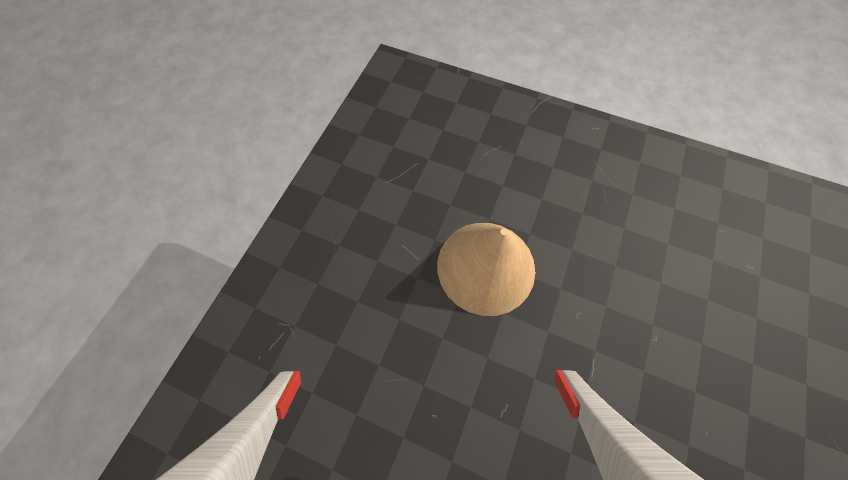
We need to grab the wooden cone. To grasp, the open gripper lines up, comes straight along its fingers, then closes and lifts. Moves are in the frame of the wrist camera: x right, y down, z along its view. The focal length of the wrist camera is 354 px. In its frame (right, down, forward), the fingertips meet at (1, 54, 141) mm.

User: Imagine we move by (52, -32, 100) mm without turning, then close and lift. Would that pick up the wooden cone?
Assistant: No.
